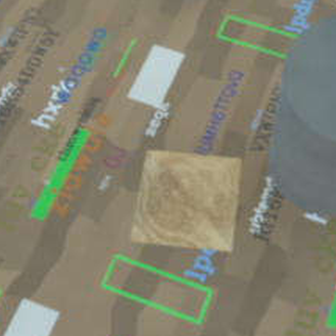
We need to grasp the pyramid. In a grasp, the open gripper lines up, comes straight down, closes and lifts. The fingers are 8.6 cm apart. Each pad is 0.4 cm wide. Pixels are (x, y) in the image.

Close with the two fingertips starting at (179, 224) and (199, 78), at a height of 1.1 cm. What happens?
It slips out of the fingers as they lift.
